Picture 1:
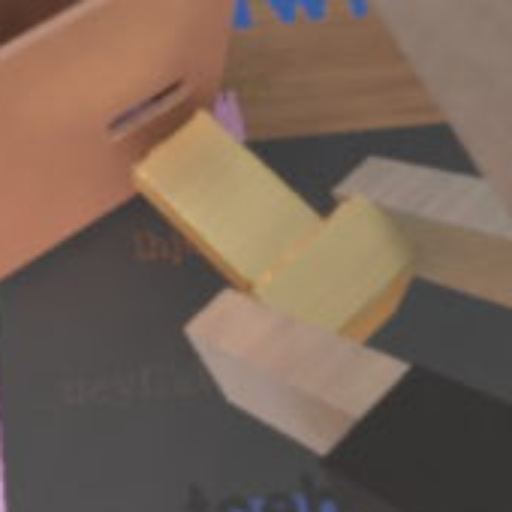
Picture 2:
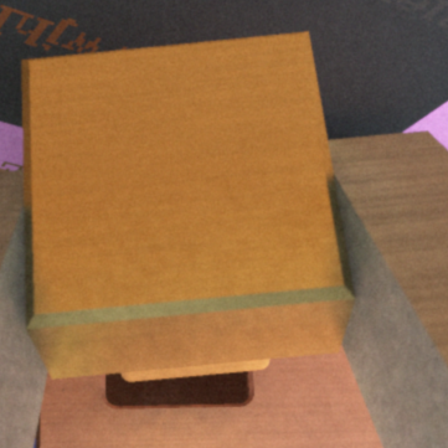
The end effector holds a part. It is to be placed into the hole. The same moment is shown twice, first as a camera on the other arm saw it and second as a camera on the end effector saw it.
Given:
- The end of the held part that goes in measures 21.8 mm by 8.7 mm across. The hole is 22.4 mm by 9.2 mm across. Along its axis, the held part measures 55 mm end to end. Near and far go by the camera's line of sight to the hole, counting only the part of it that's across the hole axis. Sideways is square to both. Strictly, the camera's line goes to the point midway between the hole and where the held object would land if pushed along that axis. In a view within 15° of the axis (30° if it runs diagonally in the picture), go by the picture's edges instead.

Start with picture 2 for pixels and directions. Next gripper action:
Tilt the part's back end 7 degrees right and 3 degrees away from the camera, pivoting on its leading end. Twist it 2 degrees clockwise, as seen from its back end. Move the part 1.4 mm left and 1.4 mm toward the camera. Then slide it straight in.
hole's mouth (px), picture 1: (150, 108)
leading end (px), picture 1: (166, 143)
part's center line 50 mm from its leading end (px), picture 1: (342, 312)
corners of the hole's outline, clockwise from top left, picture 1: (109, 123), (191, 73), (188, 94), (108, 143)
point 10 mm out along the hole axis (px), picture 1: (177, 142)
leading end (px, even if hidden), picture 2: (193, 350)
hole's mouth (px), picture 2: (177, 375)
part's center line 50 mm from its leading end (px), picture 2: (178, 188)
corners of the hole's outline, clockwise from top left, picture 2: (104, 347), (246, 346), (251, 402), (105, 405)
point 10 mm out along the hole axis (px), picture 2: (182, 352)
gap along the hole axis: 8.5 mm
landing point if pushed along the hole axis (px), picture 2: (188, 369)
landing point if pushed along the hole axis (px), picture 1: (143, 114)
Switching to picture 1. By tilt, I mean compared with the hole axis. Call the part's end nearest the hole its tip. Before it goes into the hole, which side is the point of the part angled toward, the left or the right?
It's angled toward the left.
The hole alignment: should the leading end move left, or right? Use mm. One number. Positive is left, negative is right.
-2.0
